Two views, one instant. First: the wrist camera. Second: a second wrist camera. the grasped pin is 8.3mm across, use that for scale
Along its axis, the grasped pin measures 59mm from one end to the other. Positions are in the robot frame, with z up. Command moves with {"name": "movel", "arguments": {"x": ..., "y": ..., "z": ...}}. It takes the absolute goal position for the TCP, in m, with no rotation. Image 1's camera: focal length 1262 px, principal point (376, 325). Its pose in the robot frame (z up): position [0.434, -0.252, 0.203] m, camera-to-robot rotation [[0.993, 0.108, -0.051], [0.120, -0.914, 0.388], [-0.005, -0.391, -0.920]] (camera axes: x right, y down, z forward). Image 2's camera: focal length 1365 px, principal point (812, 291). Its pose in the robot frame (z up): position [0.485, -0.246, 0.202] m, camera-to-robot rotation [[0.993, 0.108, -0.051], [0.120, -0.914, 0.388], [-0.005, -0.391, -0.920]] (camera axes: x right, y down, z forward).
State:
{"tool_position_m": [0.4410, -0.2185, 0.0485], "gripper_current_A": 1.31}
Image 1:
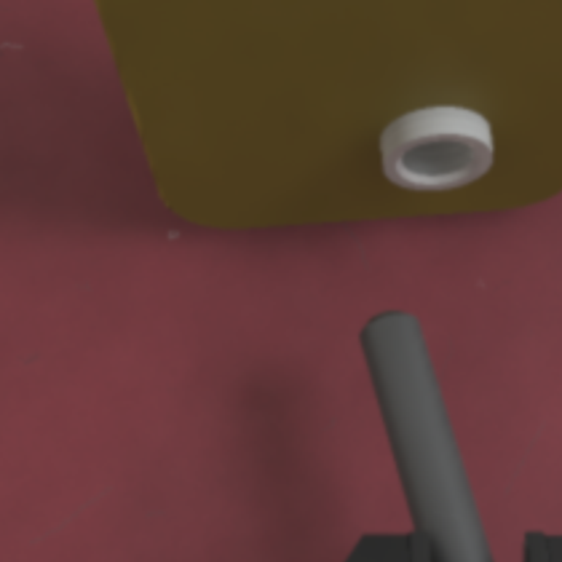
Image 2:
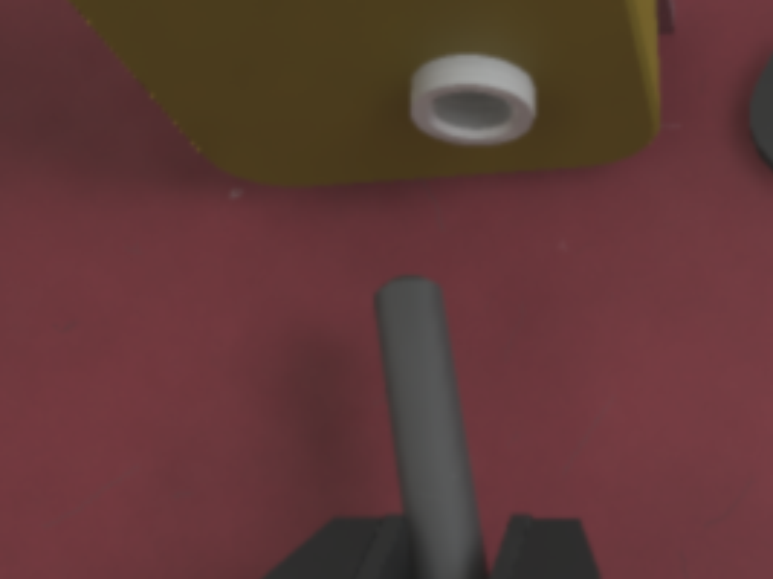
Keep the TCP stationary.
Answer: {"name": "movel", "arguments": {"x": 0.4410, "y": -0.2185, "z": 0.0485}}

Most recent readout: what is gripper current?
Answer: 1.31 A
